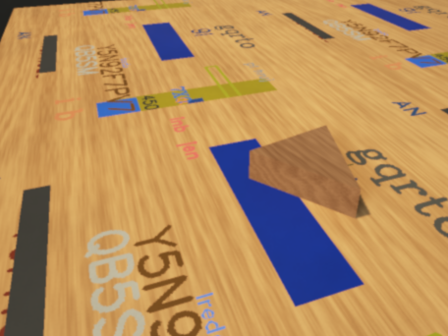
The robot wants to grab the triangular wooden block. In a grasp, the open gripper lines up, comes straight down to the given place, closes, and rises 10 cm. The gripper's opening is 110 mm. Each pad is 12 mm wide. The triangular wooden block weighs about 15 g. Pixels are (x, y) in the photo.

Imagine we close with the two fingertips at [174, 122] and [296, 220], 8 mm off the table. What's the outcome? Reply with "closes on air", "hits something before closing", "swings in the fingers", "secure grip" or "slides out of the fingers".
closes on air
